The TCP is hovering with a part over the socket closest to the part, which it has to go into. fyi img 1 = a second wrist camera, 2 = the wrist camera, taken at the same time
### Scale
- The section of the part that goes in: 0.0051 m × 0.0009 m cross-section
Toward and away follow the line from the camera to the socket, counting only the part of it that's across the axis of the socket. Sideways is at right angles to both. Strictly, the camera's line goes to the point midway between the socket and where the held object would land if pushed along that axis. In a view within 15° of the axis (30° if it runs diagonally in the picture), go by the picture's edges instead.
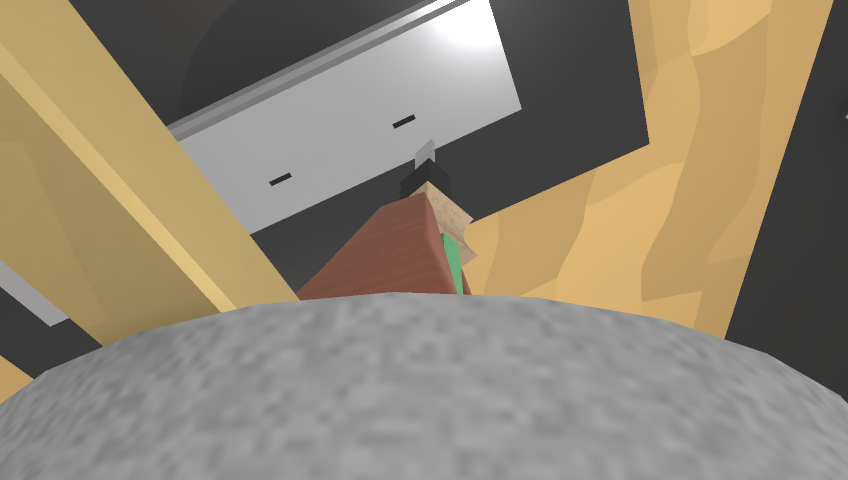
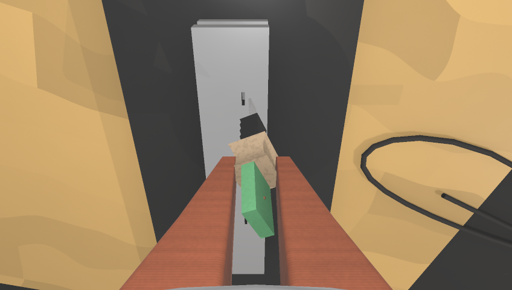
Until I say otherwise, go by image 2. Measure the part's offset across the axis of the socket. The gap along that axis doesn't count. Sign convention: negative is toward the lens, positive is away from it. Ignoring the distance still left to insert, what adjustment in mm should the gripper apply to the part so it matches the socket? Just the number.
2.3
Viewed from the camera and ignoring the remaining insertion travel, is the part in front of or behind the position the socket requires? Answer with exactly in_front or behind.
in_front
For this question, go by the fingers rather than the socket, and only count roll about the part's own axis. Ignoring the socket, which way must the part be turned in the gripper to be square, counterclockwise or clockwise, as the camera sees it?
It must be turned clockwise in the gripper.
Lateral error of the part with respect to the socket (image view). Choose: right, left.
Right
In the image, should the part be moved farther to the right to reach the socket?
No
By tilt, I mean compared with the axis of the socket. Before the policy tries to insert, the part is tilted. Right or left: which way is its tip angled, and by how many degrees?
Left, 3 degrees
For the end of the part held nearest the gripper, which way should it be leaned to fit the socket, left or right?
left
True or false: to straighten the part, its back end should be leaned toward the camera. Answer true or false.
true
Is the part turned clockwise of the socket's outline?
No.
